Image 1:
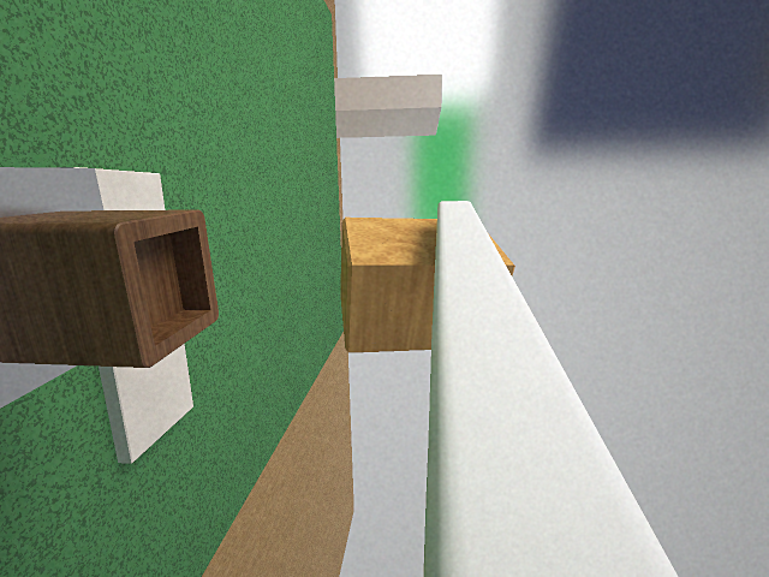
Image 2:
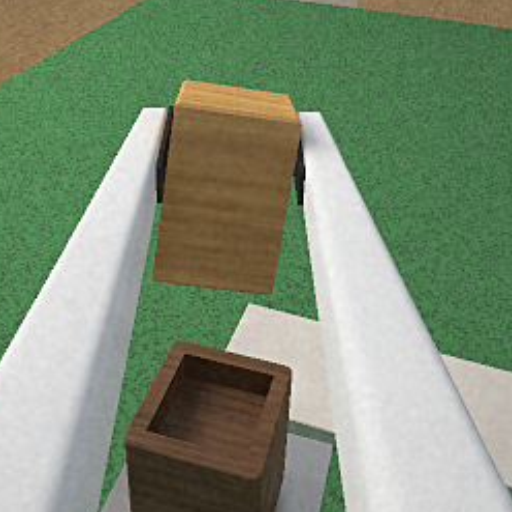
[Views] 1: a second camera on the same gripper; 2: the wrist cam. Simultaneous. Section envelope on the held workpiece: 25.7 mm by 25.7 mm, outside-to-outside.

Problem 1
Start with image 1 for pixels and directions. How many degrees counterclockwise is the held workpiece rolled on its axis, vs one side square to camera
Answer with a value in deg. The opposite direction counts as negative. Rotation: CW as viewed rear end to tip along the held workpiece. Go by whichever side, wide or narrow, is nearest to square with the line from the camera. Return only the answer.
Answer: +33
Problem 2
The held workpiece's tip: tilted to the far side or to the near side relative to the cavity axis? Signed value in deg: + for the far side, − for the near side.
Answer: -15
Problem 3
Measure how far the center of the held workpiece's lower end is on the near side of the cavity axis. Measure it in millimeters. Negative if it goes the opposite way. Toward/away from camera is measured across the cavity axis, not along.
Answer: +0.1
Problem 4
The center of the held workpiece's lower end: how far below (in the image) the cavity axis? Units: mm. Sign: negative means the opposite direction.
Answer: -0.1
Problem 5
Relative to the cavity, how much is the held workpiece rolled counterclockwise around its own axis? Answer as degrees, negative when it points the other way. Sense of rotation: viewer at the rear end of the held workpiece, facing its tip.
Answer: +17
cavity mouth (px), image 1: (178, 281)
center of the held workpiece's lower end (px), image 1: (343, 282)
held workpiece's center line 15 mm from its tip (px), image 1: (399, 282)
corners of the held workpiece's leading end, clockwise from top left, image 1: (342, 221), (348, 266), (345, 348), (340, 294)
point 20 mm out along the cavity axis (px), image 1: (248, 282)
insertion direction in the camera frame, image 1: [-0.99, -0.01, 0.10]
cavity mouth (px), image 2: (213, 401)
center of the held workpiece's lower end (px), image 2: (213, 263)
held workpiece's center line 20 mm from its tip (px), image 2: (225, 181)
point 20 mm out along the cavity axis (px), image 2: (213, 346)
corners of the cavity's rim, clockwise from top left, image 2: (184, 353), (274, 375), (246, 458), (145, 430)
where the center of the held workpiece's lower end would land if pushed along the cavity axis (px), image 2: (212, 401)
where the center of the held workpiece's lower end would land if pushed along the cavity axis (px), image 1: (178, 280)
